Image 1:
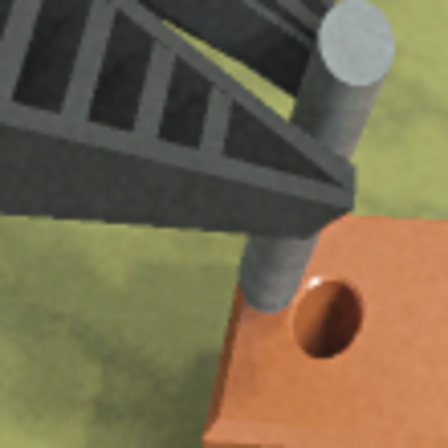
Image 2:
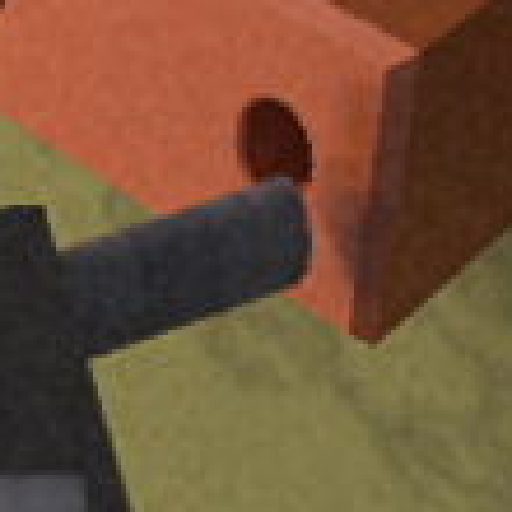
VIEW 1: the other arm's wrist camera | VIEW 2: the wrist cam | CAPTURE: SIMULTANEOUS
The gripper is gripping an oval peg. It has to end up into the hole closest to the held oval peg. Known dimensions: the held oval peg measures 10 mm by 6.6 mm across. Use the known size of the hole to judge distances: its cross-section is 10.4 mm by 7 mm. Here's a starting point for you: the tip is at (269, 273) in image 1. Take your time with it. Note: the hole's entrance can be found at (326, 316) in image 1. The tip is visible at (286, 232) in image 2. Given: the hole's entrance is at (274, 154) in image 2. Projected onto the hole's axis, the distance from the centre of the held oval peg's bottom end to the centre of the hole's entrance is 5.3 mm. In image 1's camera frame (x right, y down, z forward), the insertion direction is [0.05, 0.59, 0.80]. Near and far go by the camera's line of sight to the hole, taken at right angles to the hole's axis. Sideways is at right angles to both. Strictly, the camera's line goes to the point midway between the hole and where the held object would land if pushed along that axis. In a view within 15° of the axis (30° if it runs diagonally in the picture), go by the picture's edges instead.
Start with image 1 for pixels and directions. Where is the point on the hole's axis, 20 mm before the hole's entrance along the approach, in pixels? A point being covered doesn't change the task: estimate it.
(309, 191)

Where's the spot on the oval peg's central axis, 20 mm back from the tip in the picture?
(312, 158)

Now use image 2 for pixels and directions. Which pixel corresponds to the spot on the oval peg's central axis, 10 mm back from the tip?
(175, 270)

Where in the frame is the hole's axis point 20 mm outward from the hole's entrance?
(104, 282)

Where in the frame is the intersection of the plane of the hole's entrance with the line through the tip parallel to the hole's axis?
(329, 198)

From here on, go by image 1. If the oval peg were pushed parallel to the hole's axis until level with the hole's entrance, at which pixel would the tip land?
(275, 304)

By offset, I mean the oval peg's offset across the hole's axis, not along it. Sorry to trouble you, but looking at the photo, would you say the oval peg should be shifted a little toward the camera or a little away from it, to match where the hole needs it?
toward

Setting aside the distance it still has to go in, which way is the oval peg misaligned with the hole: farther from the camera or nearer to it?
Farther

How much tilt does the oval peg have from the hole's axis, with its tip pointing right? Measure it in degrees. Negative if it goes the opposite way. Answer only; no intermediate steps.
-17.0

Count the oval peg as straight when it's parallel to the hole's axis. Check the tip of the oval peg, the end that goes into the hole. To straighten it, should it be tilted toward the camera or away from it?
Toward the camera

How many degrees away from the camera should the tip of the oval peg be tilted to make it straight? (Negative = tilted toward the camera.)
-7.3°

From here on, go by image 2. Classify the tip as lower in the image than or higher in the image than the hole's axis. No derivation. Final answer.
lower

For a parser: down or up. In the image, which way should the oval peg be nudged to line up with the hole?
up

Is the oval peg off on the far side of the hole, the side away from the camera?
No

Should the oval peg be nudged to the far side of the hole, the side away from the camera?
Yes
